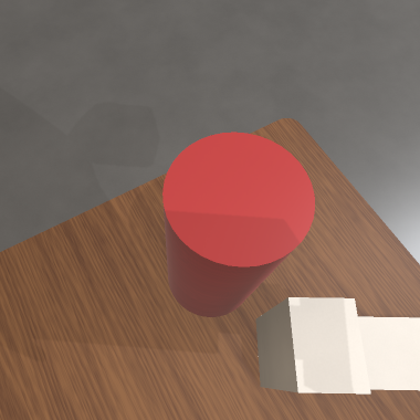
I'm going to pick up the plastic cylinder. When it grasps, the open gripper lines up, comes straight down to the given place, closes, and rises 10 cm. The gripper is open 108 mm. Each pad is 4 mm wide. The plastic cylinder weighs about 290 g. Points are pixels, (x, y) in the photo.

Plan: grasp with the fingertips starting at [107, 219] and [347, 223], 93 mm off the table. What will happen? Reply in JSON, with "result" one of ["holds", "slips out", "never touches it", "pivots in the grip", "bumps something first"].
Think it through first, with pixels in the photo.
Way in: clear.
The fingers overlap it by 22 mm from their tips.
Width at the pads: 58 mm
Once gripped, the pads press on it head-on.
Weight: about 290 g
Center of mass: [219, 246], 2 mm horizontally from the middle of where it's gripped
The pads can hold that.
Answer: {"result": "holds"}
